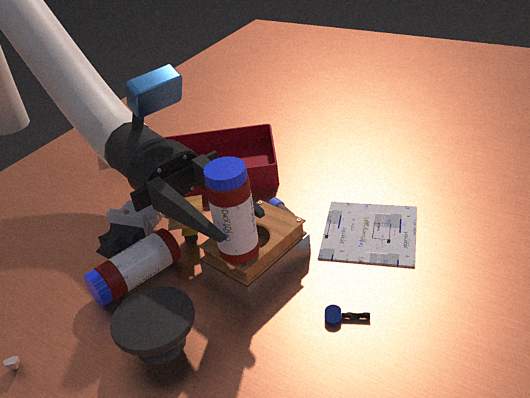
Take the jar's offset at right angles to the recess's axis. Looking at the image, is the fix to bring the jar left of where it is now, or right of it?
The fix is to bring it right.

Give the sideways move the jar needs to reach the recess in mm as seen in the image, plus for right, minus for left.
+12 mm

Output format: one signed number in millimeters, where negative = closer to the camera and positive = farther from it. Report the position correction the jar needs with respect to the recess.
24

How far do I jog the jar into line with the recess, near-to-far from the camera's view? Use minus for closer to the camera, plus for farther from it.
+24 mm

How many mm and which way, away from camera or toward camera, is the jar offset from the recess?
24 mm toward the camera.
